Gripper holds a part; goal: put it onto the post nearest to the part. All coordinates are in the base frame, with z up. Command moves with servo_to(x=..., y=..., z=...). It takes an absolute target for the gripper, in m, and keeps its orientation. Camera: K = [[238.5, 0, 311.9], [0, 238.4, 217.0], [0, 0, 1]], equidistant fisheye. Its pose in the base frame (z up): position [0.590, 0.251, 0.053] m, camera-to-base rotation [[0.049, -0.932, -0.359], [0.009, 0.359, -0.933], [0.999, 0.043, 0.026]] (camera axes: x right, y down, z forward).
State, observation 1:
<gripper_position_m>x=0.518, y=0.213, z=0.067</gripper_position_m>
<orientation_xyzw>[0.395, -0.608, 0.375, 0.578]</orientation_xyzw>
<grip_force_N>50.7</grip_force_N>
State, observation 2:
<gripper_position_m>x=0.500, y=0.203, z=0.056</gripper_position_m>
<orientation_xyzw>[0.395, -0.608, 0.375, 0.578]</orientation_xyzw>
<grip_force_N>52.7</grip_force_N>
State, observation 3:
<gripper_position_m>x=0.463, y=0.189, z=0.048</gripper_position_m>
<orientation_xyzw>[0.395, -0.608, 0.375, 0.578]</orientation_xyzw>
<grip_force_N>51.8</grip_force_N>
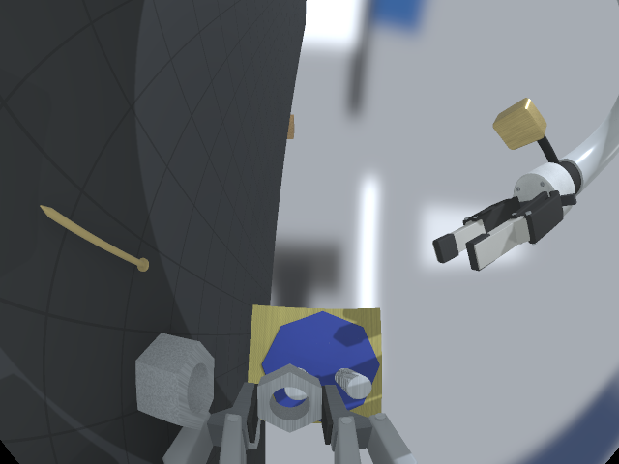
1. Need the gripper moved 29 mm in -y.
servo_to(x=0.463, y=0.160, z=0.048)
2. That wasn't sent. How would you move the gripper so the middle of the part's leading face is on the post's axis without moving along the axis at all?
servo_to(x=0.459, y=0.193, z=0.052)
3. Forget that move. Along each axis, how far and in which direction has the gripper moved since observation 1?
x=-0.055, y=-0.024, z=-0.019
